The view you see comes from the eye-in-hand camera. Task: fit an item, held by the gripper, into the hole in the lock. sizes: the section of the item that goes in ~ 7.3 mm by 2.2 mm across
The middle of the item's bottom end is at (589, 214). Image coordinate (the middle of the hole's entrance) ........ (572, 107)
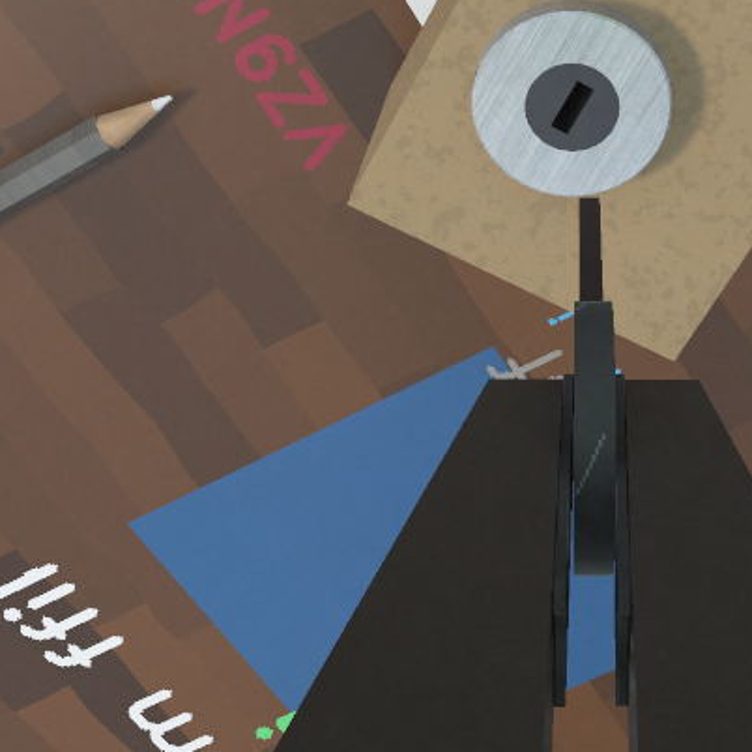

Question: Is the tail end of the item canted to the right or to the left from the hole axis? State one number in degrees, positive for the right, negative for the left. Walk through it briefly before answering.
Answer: Tip at (589, 214)
50 mm back along its center line: (593, 501)
If it were straight, that would be at (588, 495)
The difference has a component of 5.9 px to the right
At about 12.69 px/mm, that's 5.9 / 12.69 = 0.5 mm
Its tail end leans asin(0.5 / 50) = 1° that way, so its tip points to the left
Answer: 1
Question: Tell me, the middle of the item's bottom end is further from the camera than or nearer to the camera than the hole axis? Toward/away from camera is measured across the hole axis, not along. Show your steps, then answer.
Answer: Tip at (589, 214), hole at (572, 107)
Gap along the axis ≈ 41.5 mm
Pushed straight in, it lands at (589, 82)
Its miss has a component of 25.6 px nearer to the camera
Scale that way ≈ 6.68 px/mm
Offset = 25.6 / 6.68 = 3.8 mm
Answer: nearer
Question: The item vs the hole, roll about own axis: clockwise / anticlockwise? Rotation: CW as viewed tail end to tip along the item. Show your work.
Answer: Across its tip, its midline runs from (579, 214) to (599, 214)
Matched to the hole, that would run from (580, 210) to (597, 219)
So it's rolled about 29° anticlockwise
Answer: anticlockwise
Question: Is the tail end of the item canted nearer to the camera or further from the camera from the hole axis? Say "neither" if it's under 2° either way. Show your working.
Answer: If it were straight, the item would be seen about 26° from end-on
It's seen about 27° from end-on
Its tail end leans 27 - 26 = 1° further from the camera, so its tip points nearer to the camera
Answer: neither
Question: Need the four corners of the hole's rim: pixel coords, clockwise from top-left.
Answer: (577, 80), (594, 89), (567, 134), (550, 125)
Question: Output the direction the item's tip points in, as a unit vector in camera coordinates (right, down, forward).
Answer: [-0.05, -0.42, 0.91]
